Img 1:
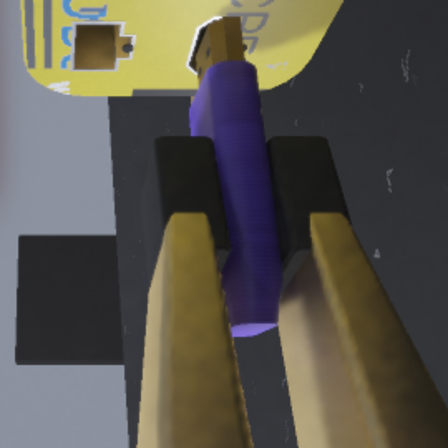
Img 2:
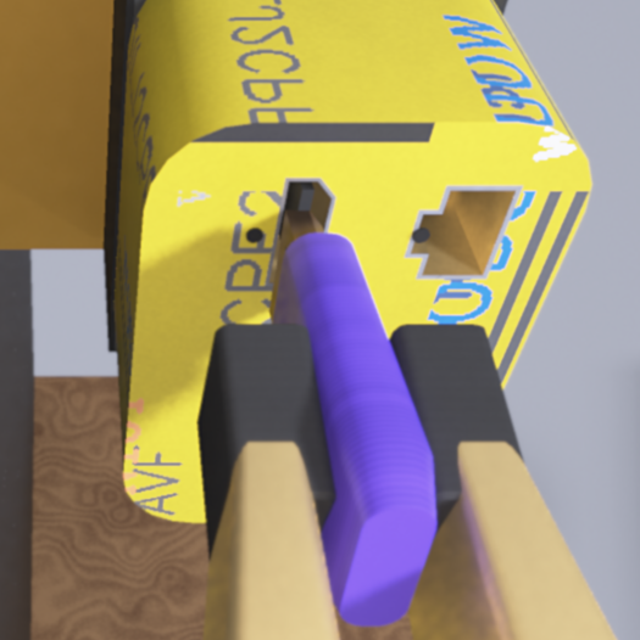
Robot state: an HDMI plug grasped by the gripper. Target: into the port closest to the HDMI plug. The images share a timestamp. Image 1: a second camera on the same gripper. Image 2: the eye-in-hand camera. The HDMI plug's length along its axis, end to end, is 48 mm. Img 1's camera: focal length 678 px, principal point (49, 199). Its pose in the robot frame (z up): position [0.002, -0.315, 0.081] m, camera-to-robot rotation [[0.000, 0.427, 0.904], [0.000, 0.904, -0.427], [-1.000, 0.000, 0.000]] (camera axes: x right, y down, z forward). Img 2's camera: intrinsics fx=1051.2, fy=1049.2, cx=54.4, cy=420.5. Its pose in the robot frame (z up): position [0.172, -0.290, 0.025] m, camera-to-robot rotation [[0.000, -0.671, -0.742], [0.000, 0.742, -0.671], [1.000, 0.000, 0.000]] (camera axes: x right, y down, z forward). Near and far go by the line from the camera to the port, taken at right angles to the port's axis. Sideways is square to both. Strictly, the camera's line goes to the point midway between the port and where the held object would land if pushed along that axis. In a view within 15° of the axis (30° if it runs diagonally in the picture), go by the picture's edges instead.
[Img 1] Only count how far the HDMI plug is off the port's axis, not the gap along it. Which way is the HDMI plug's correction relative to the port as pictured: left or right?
Left

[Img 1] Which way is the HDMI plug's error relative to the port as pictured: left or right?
Right

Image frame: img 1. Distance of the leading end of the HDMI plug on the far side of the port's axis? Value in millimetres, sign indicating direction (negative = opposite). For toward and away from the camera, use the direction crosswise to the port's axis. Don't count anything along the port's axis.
-3.1

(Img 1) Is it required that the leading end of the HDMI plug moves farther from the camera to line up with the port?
yes

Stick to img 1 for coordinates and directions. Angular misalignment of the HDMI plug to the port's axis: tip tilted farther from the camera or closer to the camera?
closer

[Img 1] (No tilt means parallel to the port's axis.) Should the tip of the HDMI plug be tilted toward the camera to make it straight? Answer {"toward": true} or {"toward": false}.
{"toward": false}
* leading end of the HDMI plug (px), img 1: (215, 39)
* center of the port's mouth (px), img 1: (209, 47)
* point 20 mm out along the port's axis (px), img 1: (221, 149)
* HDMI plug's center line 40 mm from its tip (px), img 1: (240, 277)
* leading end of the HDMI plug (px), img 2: (295, 261)
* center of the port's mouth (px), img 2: (300, 234)
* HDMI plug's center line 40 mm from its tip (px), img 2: (366, 504)
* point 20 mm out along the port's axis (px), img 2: (331, 354)
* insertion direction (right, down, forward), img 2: [0.00, -0.74, 0.67]
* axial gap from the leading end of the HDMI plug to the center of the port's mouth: 1.0 mm
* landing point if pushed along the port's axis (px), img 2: (294, 256)
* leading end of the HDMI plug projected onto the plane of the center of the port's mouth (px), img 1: (214, 34)

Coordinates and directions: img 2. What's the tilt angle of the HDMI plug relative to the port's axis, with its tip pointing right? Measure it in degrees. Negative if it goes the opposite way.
-1.6

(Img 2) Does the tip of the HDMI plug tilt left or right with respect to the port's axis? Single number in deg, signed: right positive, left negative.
-1.6
